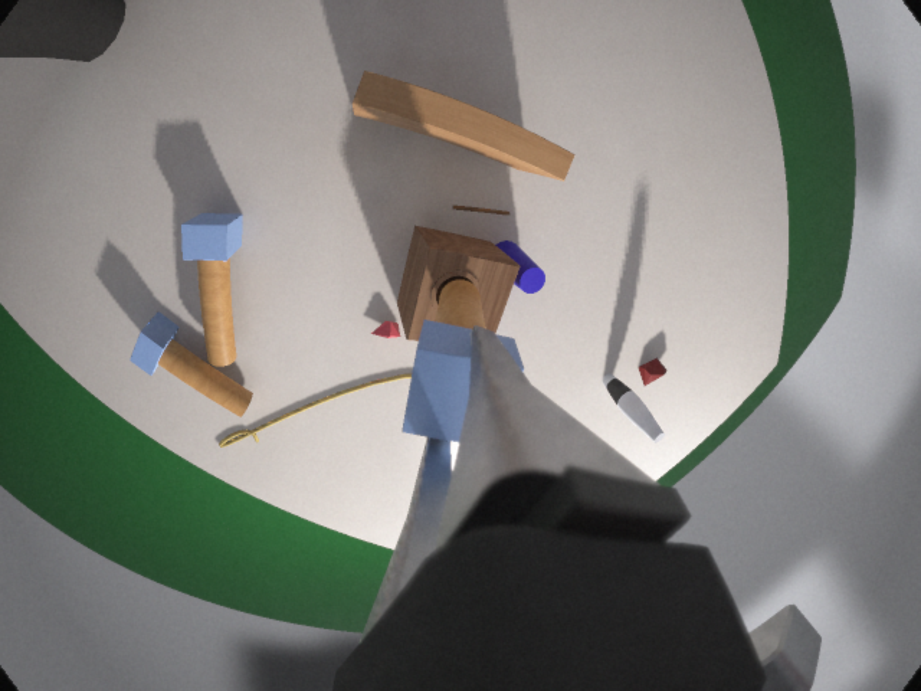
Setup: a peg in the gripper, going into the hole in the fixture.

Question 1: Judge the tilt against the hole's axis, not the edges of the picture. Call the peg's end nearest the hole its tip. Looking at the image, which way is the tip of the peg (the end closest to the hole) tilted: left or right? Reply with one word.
right

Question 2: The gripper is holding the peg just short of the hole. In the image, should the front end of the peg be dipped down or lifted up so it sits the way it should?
up

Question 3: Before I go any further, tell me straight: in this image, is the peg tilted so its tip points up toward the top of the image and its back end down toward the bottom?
No
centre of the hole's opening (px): (456, 295)
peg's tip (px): (459, 299)
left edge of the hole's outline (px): (435, 297)
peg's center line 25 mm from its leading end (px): (459, 310)
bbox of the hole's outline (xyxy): [436, 275, 476, 313]
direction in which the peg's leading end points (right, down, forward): [0.00, -0.43, 0.90]
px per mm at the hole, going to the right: 1.3
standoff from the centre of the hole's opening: 6.4 mm
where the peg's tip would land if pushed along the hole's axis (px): (457, 295)
